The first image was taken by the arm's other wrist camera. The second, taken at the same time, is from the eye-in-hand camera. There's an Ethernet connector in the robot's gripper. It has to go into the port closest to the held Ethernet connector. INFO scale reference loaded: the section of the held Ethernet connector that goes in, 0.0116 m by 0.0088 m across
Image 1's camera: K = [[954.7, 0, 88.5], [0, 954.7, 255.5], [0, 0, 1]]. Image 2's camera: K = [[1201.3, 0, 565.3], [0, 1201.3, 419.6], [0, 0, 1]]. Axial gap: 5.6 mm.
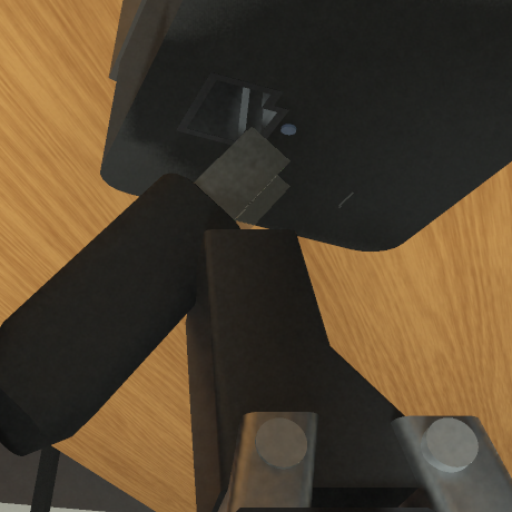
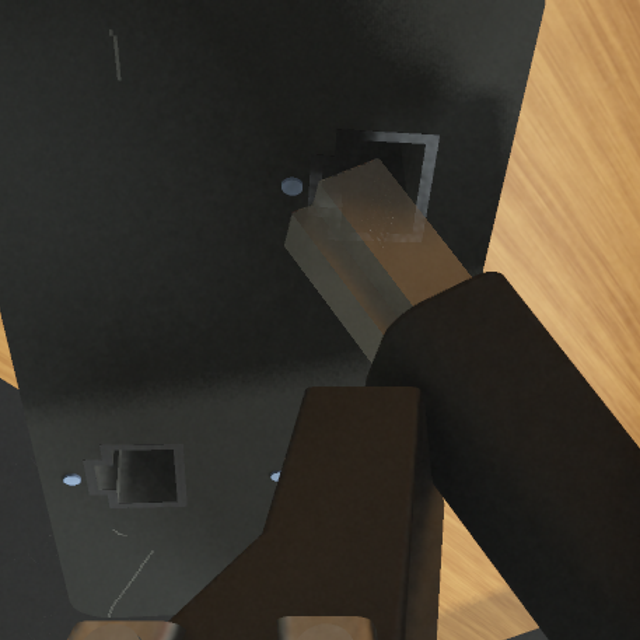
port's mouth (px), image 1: (227,111)
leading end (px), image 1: (250,167)
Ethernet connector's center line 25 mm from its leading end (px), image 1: (142,275)
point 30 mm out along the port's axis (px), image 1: (201,323)
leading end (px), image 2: (336,207)
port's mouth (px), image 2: (381,188)
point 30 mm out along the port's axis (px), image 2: (407,438)
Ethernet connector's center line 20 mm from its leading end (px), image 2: (462,372)
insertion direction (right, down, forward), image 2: [-0.16, -0.81, 0.56]
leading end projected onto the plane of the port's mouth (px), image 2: (333,165)
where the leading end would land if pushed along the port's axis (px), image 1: (254,131)
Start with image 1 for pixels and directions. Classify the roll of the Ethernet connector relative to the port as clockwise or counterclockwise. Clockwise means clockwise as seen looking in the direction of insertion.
clockwise
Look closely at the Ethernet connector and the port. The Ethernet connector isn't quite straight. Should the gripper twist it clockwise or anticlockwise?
anticlockwise
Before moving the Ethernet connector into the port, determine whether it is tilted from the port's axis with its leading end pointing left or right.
right
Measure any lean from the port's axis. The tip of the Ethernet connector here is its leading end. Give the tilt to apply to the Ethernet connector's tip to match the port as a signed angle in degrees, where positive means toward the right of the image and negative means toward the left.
-27°
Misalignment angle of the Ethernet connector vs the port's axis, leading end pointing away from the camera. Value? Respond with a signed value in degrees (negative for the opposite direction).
21
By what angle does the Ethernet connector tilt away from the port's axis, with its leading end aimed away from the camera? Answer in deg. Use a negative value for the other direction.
21
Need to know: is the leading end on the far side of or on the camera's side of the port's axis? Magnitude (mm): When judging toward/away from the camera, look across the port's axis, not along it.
4.1 mm to the far side
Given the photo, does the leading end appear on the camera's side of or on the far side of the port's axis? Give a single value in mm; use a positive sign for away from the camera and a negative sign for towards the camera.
4.1
